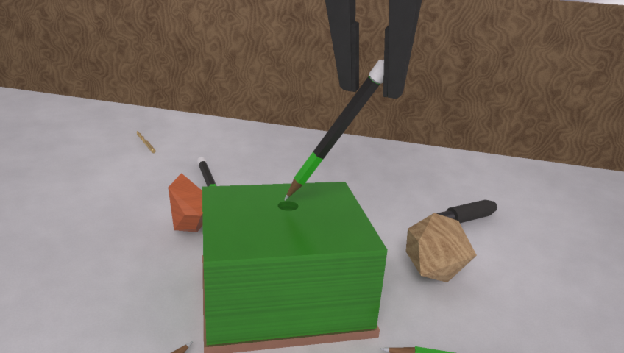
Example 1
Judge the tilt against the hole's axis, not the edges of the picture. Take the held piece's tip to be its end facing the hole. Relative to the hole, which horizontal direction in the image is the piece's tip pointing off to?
Left
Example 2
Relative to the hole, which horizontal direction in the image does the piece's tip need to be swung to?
Right
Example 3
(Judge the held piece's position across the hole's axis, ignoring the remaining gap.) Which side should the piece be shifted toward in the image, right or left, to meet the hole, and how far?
Right, 1.9 mm
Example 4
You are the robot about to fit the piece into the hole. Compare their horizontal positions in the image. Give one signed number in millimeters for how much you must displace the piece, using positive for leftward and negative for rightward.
-1.9 mm
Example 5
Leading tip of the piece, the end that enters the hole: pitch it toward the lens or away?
Toward the lens
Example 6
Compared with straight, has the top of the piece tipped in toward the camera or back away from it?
It has tipped 14 degrees in toward the camera.
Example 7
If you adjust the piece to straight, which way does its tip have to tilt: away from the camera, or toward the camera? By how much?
Toward the camera, 14 degrees
